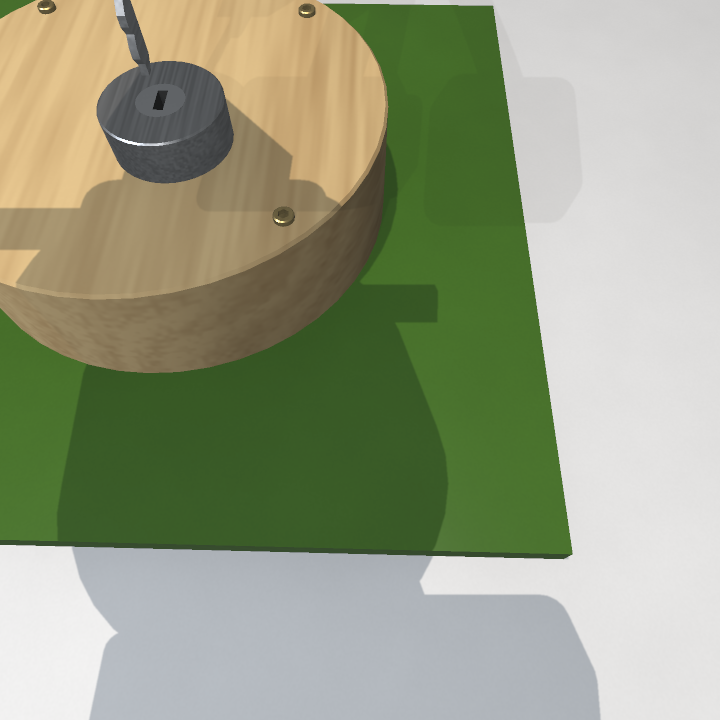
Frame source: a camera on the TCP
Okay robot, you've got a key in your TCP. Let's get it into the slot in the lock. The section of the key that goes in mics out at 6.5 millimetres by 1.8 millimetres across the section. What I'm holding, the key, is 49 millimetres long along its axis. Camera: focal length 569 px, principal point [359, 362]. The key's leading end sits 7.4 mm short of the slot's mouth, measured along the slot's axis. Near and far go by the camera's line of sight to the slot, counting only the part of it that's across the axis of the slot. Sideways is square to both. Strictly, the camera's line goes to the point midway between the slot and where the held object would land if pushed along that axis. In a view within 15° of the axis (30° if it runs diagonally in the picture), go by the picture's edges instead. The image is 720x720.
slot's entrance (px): [160, 100]
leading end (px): [146, 73]
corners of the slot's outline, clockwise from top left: [158, 90], [168, 90], [162, 110], [152, 109]
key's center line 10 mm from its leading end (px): [131, 31]
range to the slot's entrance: 16.5 cm
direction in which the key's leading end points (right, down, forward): [0.00, 0.47, 0.88]
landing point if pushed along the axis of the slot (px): [156, 100]
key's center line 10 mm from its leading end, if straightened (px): [131, 31]
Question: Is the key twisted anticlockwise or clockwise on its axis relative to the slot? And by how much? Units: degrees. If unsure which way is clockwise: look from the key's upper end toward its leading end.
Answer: anticlockwise, 1.4°
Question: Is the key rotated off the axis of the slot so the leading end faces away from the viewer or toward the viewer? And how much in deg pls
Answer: 0.0°
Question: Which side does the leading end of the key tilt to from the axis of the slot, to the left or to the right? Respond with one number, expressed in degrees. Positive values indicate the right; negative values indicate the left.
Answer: 0.0
